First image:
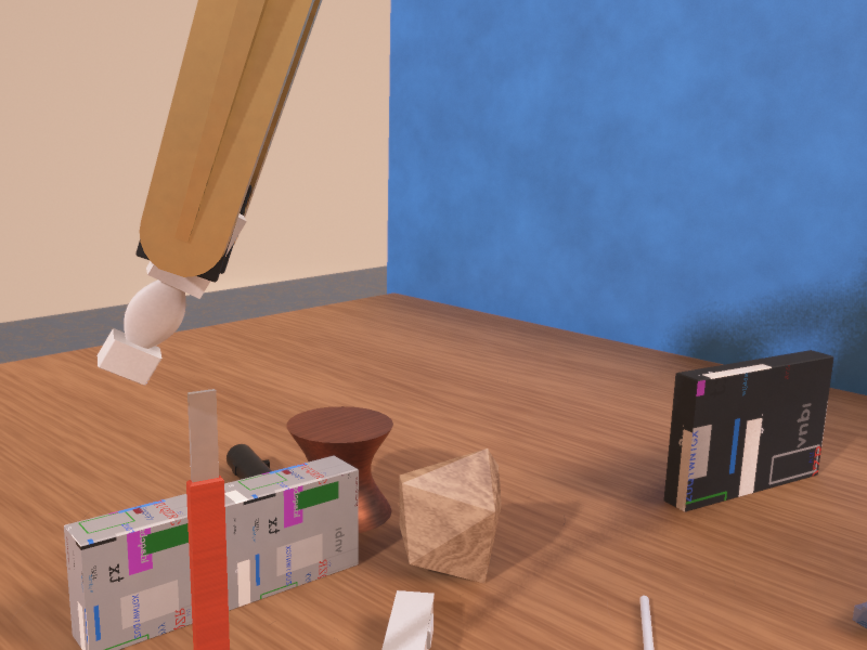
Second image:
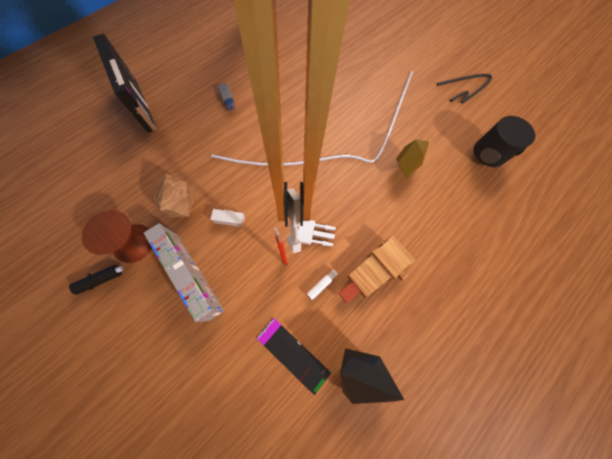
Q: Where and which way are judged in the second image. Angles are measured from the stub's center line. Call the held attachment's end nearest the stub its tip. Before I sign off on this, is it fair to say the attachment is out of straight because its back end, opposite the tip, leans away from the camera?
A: Yes
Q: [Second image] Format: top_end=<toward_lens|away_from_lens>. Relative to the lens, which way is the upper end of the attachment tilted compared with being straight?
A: top_end=away_from_lens
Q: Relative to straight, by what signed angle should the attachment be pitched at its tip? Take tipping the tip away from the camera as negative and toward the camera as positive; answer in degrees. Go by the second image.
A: -31.2°
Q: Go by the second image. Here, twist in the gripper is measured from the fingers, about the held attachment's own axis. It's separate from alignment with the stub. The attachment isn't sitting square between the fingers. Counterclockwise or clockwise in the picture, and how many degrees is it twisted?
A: Counterclockwise, 20.1°
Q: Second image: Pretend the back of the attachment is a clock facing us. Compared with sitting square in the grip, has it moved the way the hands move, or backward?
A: It has moved backward, 20.1°.
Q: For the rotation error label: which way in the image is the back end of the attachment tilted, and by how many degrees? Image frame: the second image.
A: Right, 5.5°
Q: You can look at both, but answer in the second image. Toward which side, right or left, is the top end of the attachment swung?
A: right
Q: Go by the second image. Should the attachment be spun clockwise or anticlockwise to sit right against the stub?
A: anticlockwise
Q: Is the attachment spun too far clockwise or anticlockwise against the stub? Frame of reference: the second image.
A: clockwise
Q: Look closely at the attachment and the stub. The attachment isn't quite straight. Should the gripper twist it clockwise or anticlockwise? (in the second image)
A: anticlockwise
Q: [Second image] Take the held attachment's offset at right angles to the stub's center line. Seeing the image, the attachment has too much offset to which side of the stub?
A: The right
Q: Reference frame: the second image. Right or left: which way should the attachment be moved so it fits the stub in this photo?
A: left
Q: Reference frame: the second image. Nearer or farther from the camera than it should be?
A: nearer
